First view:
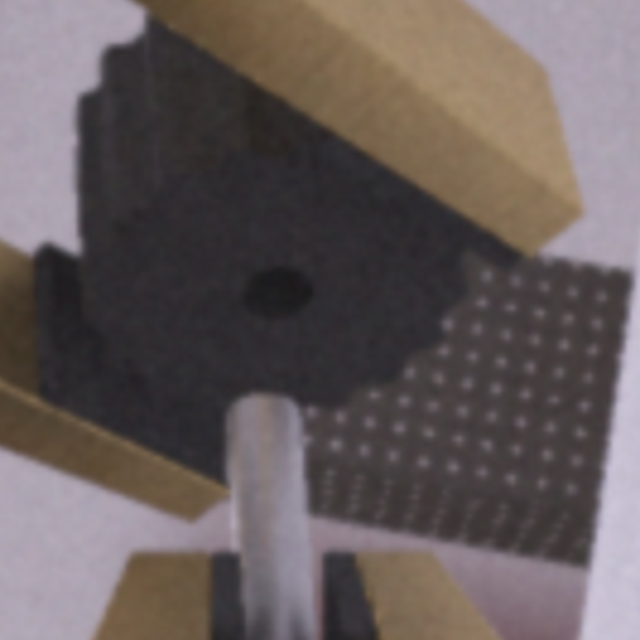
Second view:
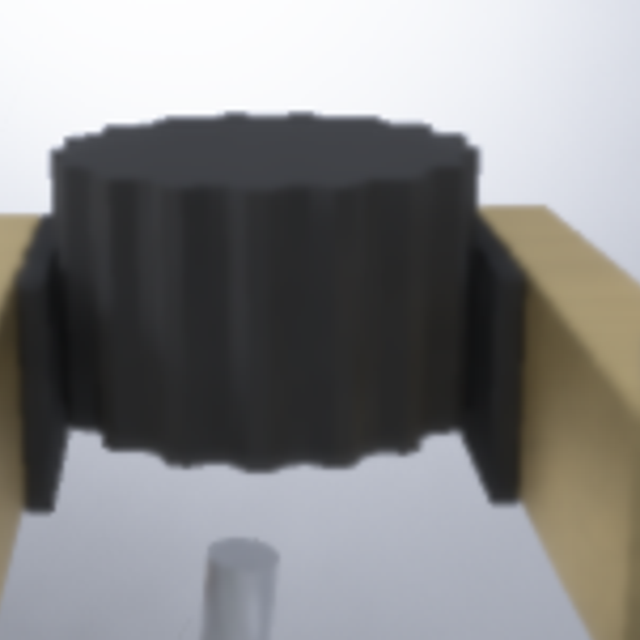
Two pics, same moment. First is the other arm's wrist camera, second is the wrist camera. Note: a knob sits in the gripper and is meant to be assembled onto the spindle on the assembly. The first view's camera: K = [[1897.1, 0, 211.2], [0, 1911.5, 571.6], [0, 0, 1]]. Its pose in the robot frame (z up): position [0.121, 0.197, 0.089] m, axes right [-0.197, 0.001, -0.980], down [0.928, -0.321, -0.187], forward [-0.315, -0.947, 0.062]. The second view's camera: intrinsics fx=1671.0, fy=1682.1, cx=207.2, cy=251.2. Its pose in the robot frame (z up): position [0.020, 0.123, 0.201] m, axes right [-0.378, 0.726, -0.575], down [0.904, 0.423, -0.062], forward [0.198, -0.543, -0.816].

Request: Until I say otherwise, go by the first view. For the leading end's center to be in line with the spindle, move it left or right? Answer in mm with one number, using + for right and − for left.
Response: -1.6
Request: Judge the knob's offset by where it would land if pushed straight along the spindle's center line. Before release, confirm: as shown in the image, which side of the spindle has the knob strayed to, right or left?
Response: Right
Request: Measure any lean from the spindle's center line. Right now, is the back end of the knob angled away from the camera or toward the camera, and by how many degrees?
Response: Away from the camera, 5 degrees
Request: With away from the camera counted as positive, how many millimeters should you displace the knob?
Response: -0.7 mm
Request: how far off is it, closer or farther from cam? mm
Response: farther, 0.7 mm
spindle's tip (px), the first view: [262, 415]
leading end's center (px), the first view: [276, 293]
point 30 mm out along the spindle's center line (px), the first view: [244, 115]
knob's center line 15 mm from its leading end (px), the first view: [258, 161]
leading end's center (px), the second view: [265, 397]
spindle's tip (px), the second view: [243, 554]
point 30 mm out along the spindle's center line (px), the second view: [281, 161]
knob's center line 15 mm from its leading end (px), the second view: [264, 197]
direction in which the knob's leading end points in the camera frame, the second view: [0.01, 0.97, 0.24]
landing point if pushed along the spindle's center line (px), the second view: [250, 544]
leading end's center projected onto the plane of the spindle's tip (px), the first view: [285, 419]
